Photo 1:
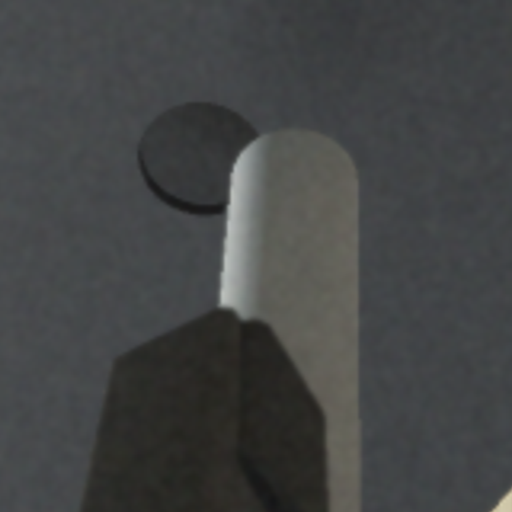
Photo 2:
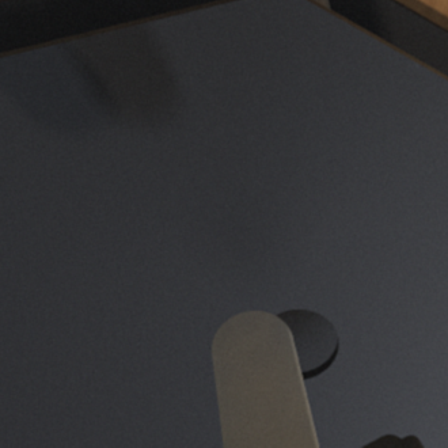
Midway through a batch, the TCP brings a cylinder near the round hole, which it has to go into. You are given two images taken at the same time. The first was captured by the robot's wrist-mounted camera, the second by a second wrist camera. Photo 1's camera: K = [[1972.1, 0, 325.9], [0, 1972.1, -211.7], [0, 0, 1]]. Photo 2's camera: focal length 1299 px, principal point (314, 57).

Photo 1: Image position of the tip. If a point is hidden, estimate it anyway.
(294, 182)
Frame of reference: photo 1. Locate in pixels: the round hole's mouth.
(202, 159)
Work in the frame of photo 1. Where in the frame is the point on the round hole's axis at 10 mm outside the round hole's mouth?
(189, 218)
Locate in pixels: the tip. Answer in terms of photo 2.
(252, 347)
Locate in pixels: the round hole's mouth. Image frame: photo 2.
(297, 345)
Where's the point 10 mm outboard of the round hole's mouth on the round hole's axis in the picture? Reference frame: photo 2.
(301, 388)
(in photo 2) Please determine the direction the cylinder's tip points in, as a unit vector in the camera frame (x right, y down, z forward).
[-0.14, -0.32, 0.94]
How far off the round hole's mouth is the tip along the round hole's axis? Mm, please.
14 mm
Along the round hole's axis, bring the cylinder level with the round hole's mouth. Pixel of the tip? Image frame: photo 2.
(250, 290)
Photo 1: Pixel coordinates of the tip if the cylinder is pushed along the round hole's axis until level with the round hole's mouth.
(305, 103)
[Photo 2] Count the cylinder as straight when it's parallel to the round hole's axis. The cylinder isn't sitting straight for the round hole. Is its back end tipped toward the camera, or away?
Toward
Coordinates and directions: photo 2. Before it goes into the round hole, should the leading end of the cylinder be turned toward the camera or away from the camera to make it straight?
toward
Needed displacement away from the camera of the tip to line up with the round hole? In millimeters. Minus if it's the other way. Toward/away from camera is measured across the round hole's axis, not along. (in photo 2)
9
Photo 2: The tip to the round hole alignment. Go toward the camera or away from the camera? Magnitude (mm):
9 mm away
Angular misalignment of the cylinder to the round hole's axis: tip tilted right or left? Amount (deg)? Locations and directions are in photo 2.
4 degrees left
